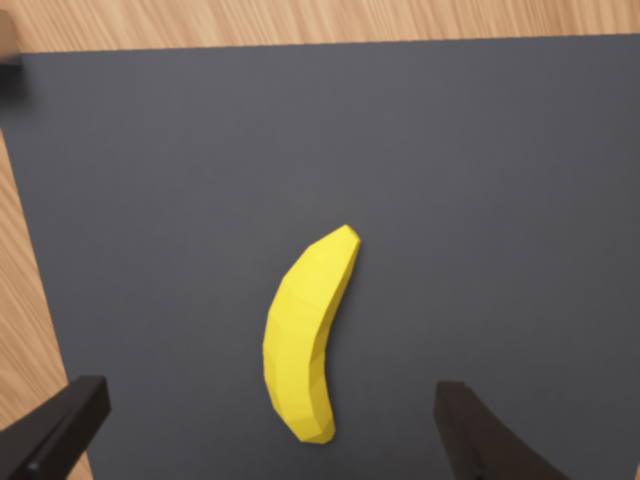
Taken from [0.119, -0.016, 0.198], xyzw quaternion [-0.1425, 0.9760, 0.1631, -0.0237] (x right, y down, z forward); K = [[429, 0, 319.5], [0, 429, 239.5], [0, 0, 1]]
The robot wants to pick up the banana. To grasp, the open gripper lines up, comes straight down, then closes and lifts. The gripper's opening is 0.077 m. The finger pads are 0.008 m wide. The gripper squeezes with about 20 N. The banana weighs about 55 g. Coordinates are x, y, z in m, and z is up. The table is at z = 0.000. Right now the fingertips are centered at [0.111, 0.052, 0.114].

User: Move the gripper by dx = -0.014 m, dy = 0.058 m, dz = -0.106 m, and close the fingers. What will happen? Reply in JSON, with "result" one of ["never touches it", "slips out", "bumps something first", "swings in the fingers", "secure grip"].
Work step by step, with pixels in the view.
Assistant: Open fingertips: [217, 352] and [366, 354]
Their height above the table: 0.008 m
Way in: clear.
The fingers overlap it by 0.019 m from their tips.
Width at the pads: 0.029 m
Once gripped, the pads press on it head-on.
Weight: about 55 g
Center of mass: [304, 348], 0.008 m horizontally from the middle of where it's gripped
The pads can hold that.
Answer: {"result": "secure grip"}
